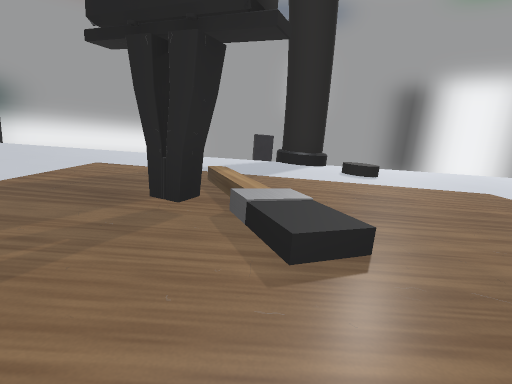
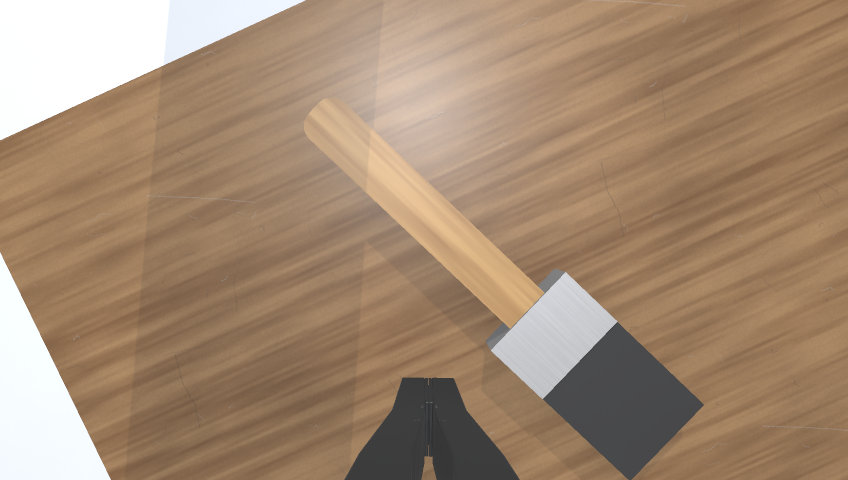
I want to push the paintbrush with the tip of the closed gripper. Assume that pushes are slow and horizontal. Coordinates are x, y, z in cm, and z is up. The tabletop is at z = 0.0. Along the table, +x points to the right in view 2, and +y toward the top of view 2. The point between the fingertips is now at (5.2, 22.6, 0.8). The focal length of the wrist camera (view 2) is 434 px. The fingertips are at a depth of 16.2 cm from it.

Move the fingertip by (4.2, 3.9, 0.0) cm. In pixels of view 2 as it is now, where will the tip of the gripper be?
(541, 298)

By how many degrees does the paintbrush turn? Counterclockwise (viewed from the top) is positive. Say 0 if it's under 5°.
21
